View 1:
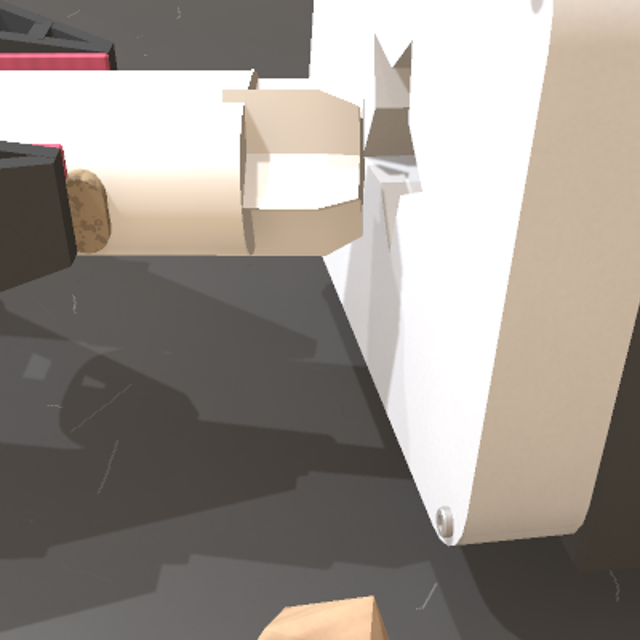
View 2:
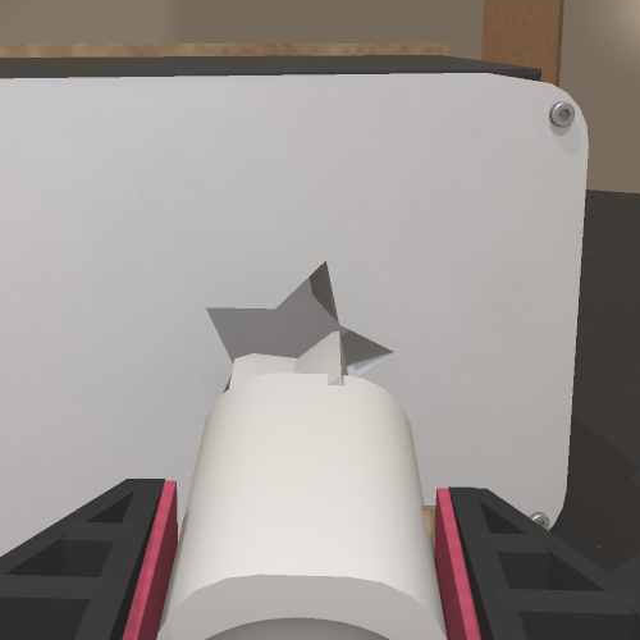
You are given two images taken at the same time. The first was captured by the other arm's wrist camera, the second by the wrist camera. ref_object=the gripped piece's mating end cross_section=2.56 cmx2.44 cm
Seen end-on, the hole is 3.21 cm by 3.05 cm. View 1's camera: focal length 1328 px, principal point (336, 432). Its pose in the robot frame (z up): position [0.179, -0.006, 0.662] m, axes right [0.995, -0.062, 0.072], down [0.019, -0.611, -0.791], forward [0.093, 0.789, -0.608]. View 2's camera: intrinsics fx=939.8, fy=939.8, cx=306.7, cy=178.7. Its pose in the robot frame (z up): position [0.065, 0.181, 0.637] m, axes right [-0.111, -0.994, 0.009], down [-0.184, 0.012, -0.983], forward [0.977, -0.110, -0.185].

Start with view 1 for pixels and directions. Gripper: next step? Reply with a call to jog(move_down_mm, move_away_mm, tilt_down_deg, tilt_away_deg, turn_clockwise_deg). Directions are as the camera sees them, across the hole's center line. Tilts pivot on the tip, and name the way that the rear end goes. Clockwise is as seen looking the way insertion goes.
jog(-3.6, -0.2, 2, -17, 0)
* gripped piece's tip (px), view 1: (361, 162)
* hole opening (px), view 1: (390, 135)
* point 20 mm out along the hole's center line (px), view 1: (251, 139)
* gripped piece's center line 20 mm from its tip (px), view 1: (221, 162)
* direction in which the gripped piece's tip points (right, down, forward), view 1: [1.00, 0.01, -0.07]
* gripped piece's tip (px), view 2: (308, 391)
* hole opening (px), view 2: (292, 361)
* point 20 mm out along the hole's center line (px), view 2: (329, 415)
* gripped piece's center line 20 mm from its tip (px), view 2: (307, 466)
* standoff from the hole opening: 4.3 mm
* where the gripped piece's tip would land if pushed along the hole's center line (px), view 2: (301, 380)
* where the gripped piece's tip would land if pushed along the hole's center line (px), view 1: (391, 161)
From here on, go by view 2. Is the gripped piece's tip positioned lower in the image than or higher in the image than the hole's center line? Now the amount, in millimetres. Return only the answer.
3.3 mm lower
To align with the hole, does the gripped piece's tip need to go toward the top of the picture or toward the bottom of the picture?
up
